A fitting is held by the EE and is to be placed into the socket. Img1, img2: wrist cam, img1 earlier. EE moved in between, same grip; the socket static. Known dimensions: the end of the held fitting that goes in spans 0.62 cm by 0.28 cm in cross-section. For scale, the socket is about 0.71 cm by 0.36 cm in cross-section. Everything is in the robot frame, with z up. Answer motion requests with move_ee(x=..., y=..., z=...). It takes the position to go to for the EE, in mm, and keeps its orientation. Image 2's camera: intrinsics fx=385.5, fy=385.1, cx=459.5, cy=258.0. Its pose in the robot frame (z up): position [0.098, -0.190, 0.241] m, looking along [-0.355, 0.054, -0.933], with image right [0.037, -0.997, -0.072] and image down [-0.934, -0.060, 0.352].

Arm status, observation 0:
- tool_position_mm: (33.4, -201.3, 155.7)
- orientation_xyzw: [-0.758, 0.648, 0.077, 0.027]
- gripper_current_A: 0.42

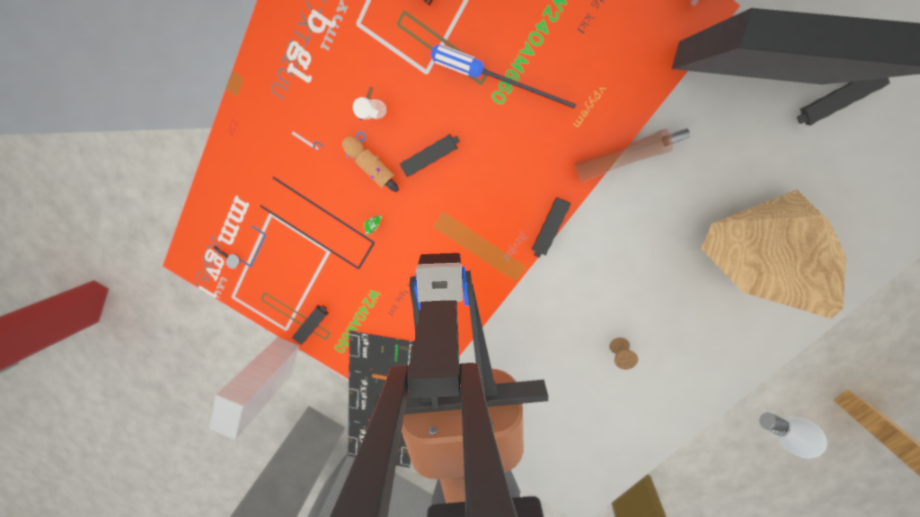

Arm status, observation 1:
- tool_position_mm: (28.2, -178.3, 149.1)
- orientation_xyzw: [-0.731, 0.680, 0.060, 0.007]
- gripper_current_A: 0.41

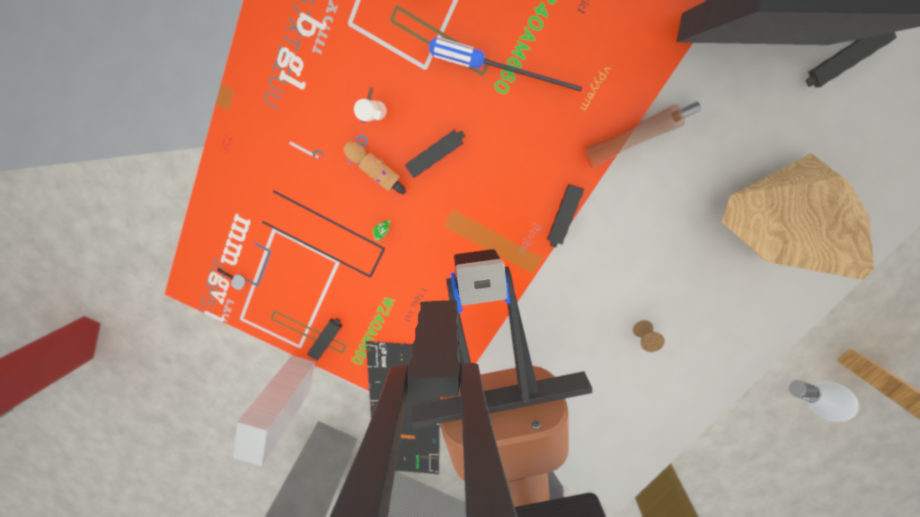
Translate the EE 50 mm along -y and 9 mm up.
move_ee(x=28.2, y=-228.3, z=158.1)
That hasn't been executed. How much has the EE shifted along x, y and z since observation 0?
(-5.2, 23.0, -6.6)
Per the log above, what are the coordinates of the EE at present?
(28.2, -178.3, 149.1)
